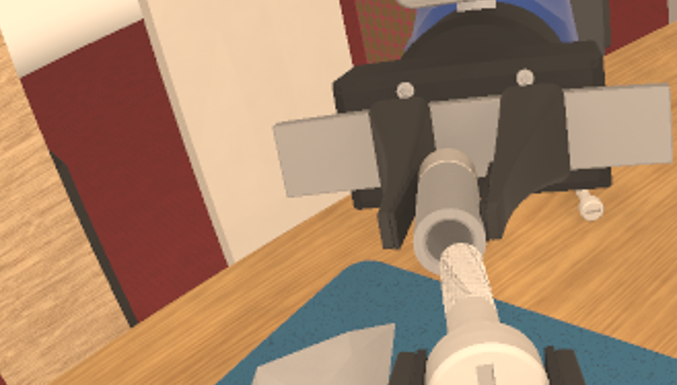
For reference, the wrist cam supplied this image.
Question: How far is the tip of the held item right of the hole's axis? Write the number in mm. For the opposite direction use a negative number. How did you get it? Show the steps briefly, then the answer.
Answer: Tip at (460, 262), hole at (449, 243)
Gap along the axis ≈ 9.6 mm
Pushed straight in, it lands at (459, 243)
Its miss has a component of 9.8 px right
Scale that way ≈ 5.17 px/mm
Offset = 9.8 / 5.17 = 1.9 mm
So: 1.9
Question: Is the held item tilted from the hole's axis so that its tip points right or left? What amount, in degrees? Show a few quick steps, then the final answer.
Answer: Tip at (460, 262)
30 mm back along its center line: (473, 326)
If it were straight, that would be at (465, 341)
The difference has a component of 8.5 px right
At about 6.78 px/mm, that's 8.5 / 6.78 = 1.3 mm
Its back end leans asin(1.3 / 30) = 2° that way, so its tip points left
So: left, 2°
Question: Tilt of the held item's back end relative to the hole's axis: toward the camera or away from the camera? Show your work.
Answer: Tip at (460, 262)
30 mm back along its center line: (473, 326)
If it were straight, that would be at (465, 341)
The difference has a component of 13.8 px toward the camera
At about 5.99 px/mm, that's 13.8 / 5.99 = 2.3 mm
Its back end leans asin(2.3 / 30) = 4° that way, so its tip points away from the camera
So: toward
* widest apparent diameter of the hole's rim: 47 px
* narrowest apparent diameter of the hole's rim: 43 px
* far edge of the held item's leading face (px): (461, 282)
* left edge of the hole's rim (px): (426, 244)
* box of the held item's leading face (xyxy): [439, 242, 481, 282]
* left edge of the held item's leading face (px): (439, 264)
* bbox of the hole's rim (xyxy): [426, 221, 473, 264]
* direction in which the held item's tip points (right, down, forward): [-0.09, -0.39, 0.91]
